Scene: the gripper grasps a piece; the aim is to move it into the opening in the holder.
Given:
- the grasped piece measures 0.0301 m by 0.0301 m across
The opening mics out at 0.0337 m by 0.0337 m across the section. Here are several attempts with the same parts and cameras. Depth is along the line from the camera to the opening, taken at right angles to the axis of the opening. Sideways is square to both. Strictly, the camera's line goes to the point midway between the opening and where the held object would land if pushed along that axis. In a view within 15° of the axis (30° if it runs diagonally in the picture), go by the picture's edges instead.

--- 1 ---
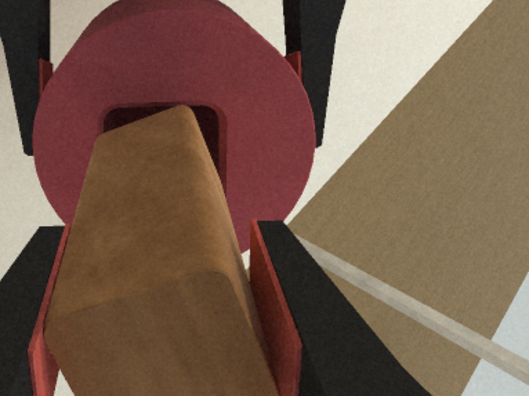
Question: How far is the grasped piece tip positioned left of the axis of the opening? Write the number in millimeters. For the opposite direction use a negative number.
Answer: 1

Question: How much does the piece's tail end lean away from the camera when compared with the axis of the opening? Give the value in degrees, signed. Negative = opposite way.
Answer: 0

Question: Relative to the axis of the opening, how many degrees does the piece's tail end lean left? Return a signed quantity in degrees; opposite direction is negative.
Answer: 0
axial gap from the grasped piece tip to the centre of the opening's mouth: 0 mm

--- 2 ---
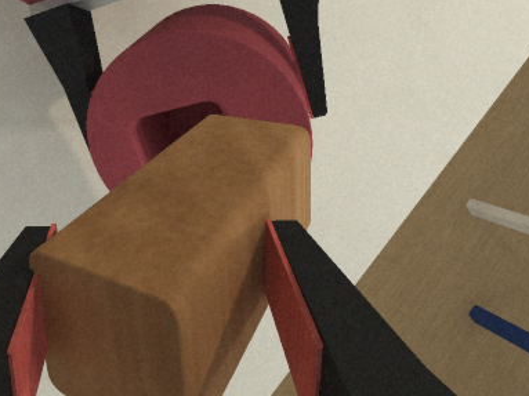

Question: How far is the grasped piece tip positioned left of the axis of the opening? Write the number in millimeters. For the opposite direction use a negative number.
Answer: -22

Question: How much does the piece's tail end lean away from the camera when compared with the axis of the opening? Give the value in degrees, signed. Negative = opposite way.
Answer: 5

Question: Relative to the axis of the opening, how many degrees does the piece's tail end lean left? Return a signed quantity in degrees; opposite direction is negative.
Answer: 18
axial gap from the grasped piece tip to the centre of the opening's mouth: 34 mm

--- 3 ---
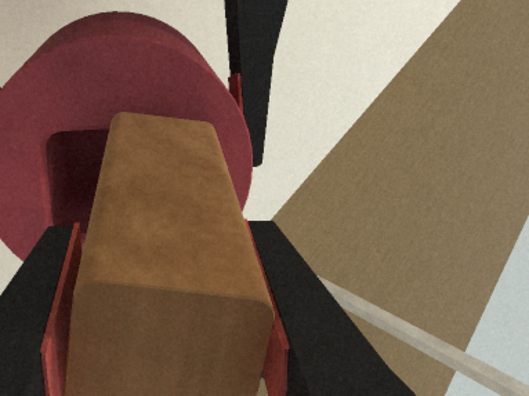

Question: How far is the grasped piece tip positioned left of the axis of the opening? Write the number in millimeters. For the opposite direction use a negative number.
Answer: -16

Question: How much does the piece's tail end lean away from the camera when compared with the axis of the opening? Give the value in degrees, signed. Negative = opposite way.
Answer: 2

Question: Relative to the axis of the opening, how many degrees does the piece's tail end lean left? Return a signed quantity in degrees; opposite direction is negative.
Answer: 3
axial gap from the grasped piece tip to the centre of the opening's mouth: 1 mm

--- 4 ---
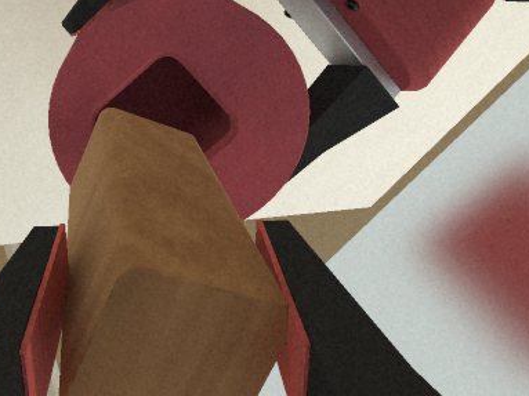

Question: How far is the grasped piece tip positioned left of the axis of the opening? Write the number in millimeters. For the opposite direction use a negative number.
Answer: 11

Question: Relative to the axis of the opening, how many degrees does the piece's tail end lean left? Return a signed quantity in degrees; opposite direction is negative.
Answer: -5
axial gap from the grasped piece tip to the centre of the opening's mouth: 12 mm

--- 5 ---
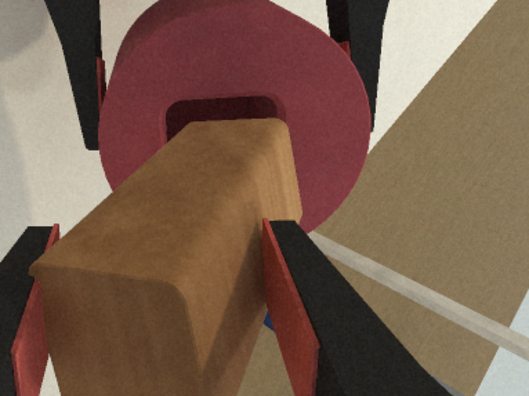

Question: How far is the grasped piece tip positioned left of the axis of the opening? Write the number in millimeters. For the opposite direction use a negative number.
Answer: -3

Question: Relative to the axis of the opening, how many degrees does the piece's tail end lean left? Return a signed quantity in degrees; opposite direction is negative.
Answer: 25
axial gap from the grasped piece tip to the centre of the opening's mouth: 11 mm

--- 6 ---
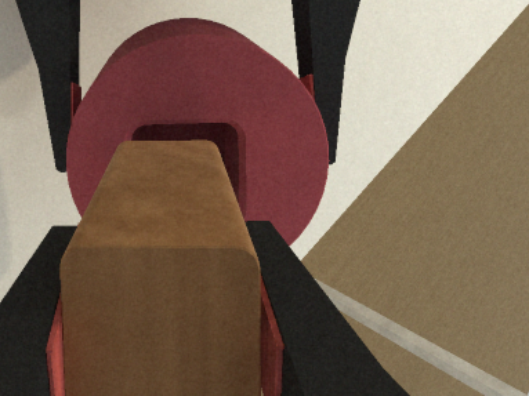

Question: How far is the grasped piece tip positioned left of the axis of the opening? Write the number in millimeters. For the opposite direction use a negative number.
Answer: 6

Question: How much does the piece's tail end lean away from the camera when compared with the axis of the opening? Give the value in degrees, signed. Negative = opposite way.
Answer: -7

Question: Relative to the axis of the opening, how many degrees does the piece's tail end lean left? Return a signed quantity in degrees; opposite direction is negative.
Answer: 1
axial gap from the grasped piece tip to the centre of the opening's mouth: 10 mm

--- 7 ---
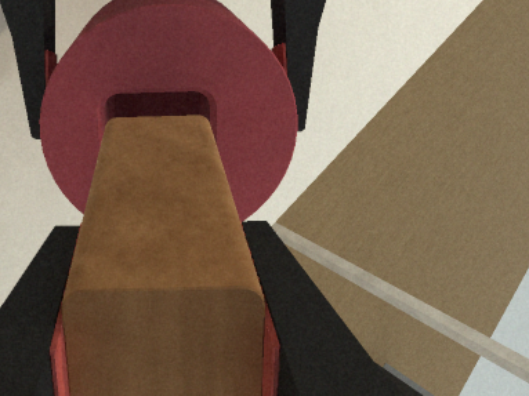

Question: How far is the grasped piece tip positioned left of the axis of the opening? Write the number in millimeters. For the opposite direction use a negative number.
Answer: 0

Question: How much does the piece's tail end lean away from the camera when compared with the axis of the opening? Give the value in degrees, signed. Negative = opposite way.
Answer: 0

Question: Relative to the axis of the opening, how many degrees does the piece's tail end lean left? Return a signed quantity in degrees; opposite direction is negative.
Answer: 0
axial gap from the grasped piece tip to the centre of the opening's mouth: 14 mm

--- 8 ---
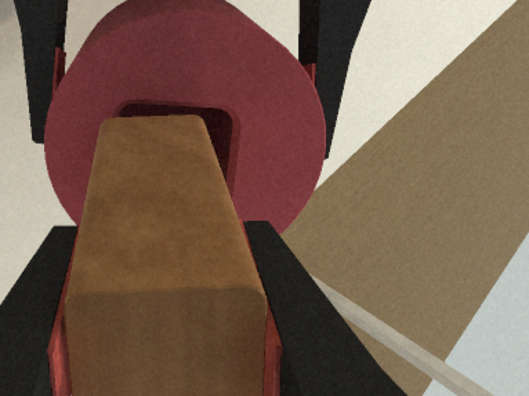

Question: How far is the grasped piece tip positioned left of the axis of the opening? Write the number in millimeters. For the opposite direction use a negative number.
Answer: 6

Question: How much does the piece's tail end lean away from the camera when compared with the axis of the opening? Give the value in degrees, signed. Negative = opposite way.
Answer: 0

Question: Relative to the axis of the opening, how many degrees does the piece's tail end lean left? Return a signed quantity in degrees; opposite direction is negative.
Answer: -1
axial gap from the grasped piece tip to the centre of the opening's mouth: 0 mm
